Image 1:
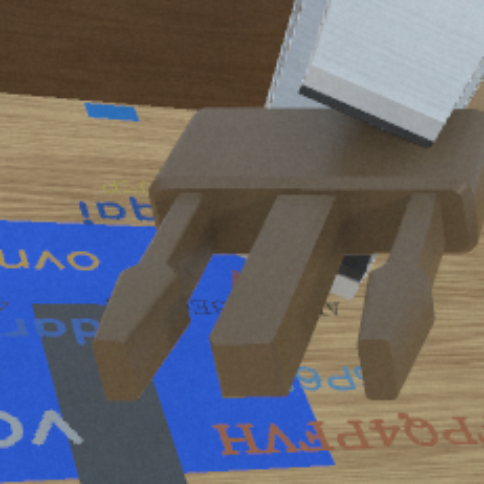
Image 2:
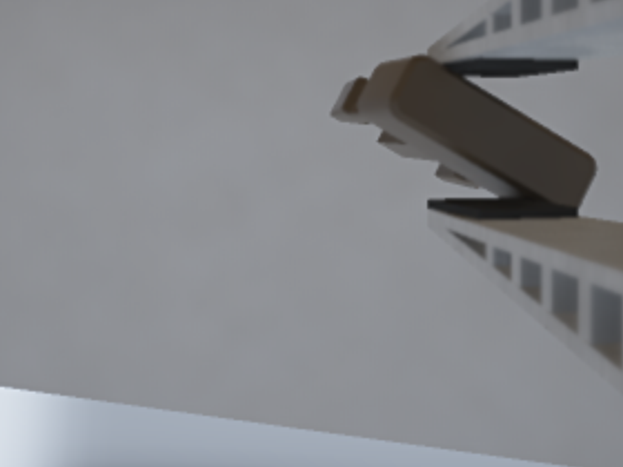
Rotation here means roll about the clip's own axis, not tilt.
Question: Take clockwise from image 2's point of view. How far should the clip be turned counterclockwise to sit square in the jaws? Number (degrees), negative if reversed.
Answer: 28.7

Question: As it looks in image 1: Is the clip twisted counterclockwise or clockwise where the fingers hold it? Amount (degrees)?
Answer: 28.7° counterclockwise

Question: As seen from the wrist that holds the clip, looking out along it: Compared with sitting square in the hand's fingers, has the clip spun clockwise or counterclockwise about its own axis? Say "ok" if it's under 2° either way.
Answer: Clockwise
